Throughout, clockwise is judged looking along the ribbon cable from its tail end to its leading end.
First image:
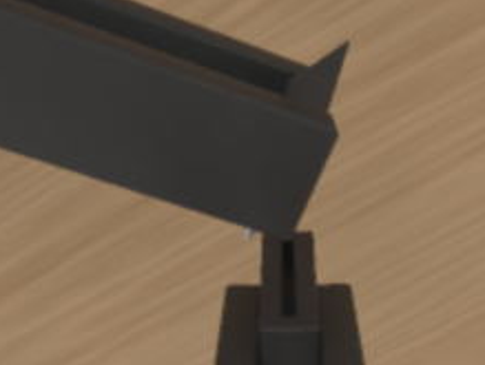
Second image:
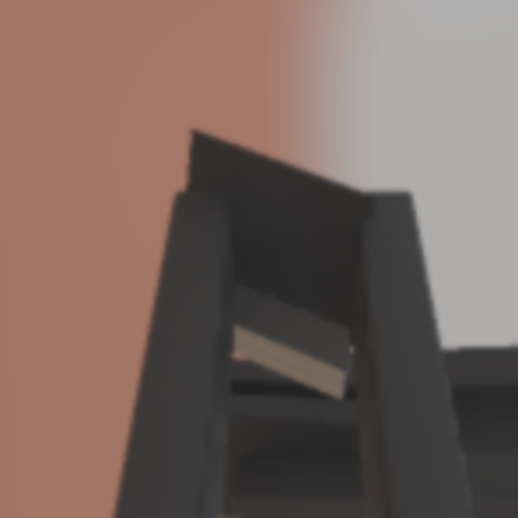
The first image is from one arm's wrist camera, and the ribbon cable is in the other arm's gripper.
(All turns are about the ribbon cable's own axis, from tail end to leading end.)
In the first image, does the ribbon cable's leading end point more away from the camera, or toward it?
Away
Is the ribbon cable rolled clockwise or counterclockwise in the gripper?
Clockwise
